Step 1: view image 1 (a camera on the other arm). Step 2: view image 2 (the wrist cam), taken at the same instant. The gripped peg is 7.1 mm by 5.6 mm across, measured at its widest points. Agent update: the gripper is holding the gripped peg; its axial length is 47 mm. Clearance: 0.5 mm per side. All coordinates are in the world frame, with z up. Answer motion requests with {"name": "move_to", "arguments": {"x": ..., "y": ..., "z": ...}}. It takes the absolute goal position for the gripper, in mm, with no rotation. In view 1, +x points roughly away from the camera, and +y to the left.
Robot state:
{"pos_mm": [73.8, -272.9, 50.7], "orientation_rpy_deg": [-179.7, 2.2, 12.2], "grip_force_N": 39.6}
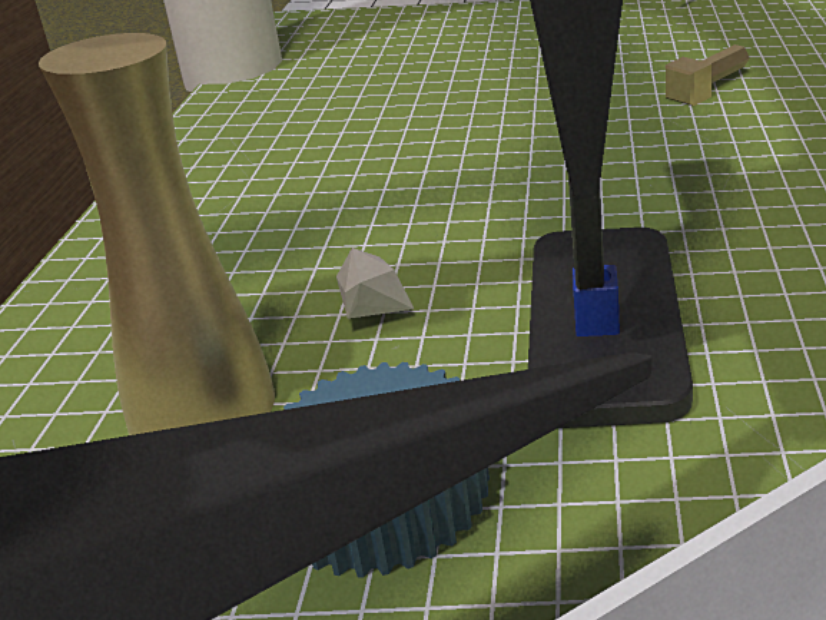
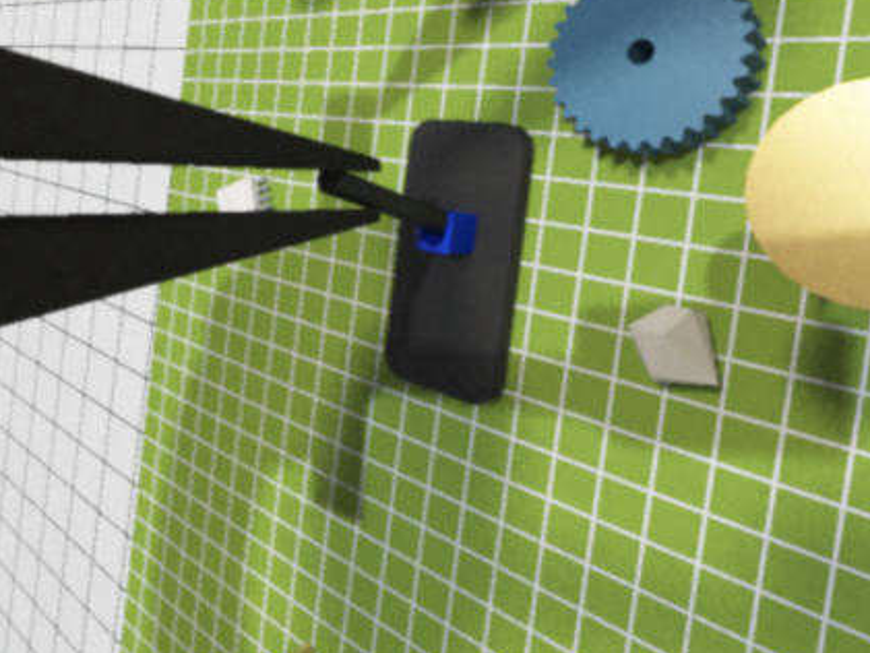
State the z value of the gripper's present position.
50.7 mm

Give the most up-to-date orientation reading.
[-179.7, 2.2, 12.2]

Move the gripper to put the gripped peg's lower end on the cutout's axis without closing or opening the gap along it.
{"name": "move_to", "arguments": {"x": 77.4, "y": -273.8, "z": 50.7}}
